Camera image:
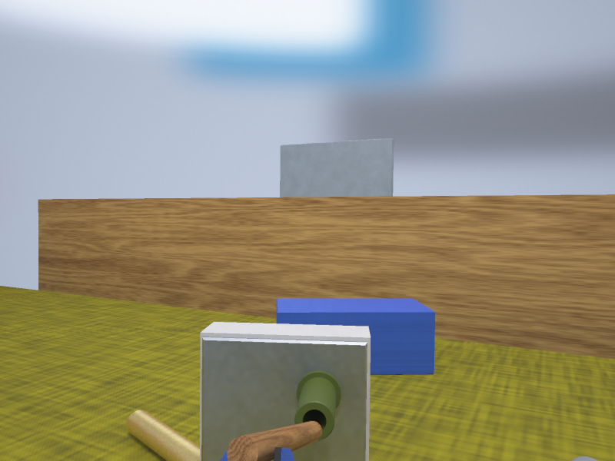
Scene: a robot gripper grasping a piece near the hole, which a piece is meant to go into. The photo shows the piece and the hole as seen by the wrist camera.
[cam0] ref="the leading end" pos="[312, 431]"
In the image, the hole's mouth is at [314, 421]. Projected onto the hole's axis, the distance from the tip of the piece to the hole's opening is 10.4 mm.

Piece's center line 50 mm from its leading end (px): [273, 443]
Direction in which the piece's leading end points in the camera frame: [0.20, 0.32, 0.93]
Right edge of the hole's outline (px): [326, 423]
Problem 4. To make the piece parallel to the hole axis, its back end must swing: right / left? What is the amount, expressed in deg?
Right, 10°
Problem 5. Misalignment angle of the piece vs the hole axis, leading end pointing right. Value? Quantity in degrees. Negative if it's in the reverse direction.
+10
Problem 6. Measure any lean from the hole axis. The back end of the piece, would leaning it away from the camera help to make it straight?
Yes
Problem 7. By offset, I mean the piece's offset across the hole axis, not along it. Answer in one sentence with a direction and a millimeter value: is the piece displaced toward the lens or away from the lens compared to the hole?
It is displaced 0.9 mm toward the lens.
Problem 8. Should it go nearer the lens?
No
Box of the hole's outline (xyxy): [302, 409, 326, 433]
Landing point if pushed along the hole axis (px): [314, 418]
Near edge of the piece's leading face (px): [314, 421]
